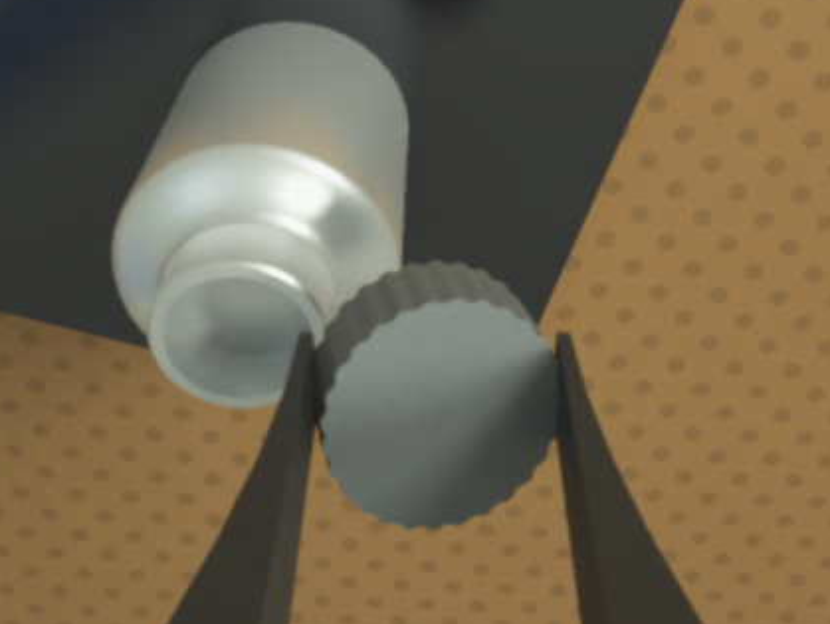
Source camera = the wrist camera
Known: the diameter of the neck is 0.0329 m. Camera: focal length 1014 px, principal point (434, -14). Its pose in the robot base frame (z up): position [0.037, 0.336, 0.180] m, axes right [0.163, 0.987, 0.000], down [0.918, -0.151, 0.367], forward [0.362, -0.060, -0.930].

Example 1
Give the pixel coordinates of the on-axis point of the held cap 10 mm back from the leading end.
(440, 404)
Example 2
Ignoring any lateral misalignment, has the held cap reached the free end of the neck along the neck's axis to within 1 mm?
no
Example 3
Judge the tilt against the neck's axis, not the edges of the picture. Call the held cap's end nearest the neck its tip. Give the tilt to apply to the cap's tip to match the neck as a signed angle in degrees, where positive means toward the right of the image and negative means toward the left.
+12°
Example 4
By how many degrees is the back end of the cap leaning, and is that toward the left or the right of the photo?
12°, toward the right.
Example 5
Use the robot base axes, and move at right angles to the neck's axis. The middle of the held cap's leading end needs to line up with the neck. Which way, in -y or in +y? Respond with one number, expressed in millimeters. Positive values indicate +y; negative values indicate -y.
-34.3
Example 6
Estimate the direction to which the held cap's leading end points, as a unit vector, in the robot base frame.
[0.16, -0.27, -0.95]
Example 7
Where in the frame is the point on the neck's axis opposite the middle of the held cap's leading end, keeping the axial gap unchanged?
(222, 398)
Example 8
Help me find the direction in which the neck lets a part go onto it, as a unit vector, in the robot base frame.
[0.00, 0.00, -1.00]
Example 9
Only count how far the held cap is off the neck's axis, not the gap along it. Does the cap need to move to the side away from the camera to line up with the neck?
Yes
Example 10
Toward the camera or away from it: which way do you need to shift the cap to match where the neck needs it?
Away
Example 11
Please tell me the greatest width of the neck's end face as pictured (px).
177
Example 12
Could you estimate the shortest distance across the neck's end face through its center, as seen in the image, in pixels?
140
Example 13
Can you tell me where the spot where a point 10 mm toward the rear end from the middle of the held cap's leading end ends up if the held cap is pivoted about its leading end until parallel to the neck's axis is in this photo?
(424, 416)
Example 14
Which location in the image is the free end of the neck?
(237, 339)
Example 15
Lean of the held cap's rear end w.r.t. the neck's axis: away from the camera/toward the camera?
toward
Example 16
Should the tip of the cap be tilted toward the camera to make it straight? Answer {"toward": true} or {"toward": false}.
{"toward": true}
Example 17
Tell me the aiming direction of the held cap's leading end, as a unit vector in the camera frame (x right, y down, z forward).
[-0.24, -0.17, 0.96]
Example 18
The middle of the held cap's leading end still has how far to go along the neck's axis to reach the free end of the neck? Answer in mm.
14.3 mm
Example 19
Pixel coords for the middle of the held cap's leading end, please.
(425, 369)
